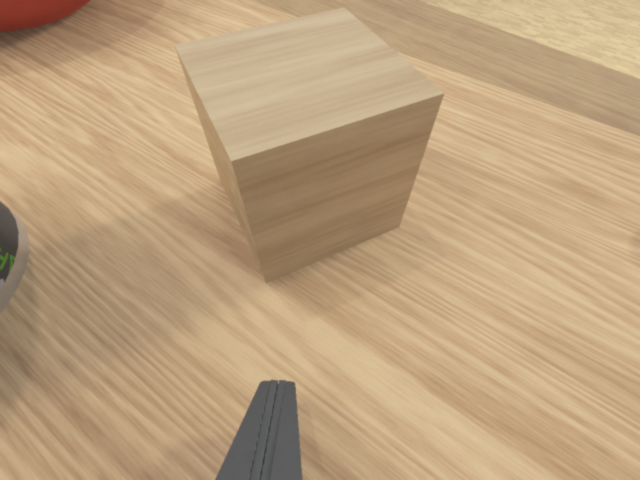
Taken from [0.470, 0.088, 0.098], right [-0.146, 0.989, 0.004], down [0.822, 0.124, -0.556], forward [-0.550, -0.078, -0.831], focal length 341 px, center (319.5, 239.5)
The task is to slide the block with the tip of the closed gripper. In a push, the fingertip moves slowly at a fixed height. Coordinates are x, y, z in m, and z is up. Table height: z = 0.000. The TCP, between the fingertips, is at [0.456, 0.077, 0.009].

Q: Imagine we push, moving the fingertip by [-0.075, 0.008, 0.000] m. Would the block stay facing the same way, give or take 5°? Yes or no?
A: No
